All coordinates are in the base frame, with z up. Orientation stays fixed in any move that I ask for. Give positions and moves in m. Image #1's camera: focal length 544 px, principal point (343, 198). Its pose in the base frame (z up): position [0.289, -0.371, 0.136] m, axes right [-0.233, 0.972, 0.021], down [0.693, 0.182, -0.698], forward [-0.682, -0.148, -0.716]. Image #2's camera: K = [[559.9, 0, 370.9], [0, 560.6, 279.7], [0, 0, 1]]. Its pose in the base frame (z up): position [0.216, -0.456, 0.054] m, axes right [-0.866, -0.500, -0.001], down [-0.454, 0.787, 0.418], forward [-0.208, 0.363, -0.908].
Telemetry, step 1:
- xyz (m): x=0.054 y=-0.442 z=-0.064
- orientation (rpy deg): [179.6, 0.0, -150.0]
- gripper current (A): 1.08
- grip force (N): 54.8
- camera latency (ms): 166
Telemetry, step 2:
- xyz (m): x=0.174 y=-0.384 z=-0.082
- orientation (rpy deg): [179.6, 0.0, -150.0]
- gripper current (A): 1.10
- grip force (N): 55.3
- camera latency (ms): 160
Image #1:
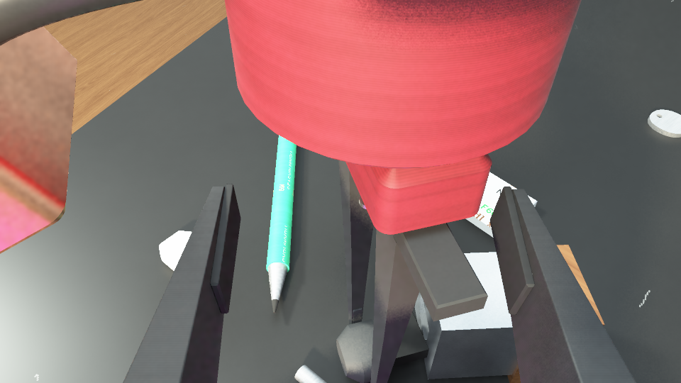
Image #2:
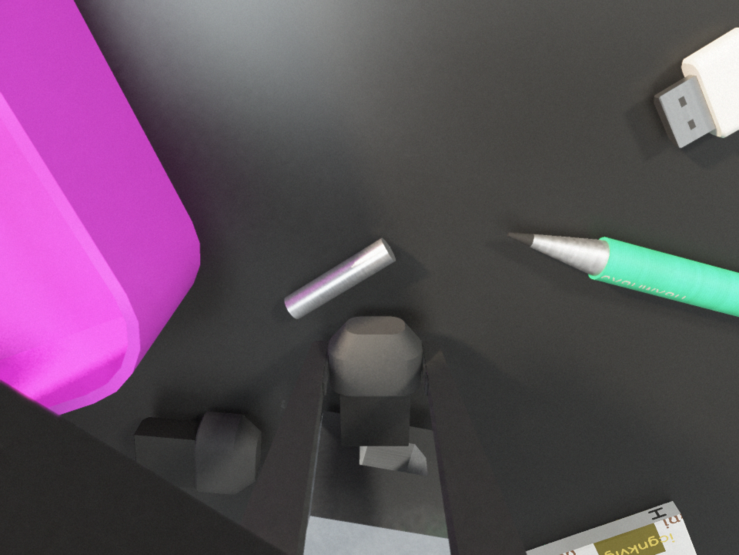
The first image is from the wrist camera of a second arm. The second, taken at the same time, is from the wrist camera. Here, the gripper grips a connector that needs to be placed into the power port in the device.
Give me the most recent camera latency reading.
160 ms
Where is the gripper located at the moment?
x=0.174 y=-0.384 z=-0.082
